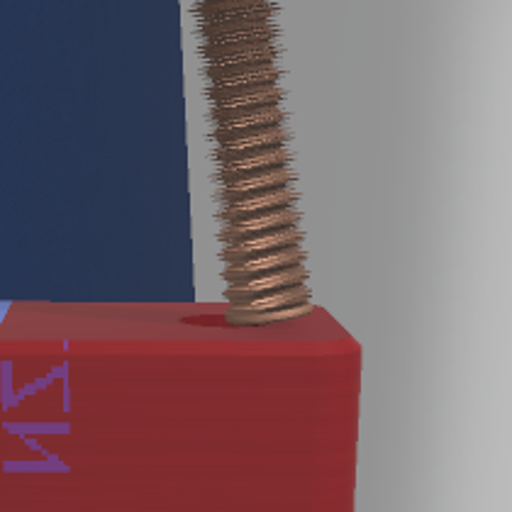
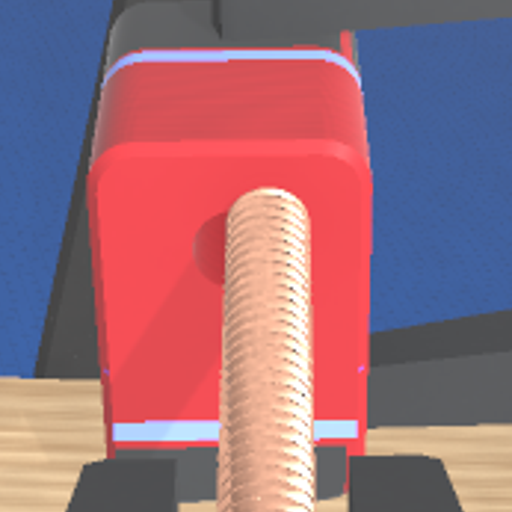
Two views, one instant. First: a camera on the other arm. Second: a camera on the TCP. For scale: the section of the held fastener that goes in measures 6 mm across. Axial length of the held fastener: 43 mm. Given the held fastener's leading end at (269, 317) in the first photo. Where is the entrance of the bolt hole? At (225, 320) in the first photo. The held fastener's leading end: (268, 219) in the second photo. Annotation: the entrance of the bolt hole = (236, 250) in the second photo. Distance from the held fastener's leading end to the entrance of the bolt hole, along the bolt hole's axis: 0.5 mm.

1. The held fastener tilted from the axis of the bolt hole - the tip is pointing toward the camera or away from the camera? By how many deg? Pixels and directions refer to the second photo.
toward, 8°
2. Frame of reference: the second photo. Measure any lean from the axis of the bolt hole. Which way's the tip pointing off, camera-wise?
Toward the camera.
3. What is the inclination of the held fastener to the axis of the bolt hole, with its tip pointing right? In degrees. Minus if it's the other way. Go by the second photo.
1
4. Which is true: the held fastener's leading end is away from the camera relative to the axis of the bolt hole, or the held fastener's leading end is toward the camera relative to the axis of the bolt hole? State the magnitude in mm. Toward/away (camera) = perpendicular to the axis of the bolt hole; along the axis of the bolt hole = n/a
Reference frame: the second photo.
toward, 3 mm
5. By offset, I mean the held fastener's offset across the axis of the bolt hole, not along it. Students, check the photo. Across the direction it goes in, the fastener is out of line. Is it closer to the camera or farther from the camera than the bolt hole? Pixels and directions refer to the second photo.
Closer
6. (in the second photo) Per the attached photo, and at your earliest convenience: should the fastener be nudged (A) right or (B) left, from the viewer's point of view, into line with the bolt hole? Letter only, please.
B
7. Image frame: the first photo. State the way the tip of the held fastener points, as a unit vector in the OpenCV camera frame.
[0.14, 0.94, 0.30]
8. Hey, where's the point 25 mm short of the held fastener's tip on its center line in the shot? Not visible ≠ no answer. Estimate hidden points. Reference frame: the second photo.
(266, 463)
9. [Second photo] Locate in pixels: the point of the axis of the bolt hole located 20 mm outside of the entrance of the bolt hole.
(234, 403)
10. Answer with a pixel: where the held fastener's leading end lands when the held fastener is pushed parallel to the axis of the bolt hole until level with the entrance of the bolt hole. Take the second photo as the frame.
(268, 216)
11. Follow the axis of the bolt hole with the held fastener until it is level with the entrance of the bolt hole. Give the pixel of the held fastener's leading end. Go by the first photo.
(269, 325)
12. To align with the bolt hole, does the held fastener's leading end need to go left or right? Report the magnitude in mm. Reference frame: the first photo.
left, 3 mm
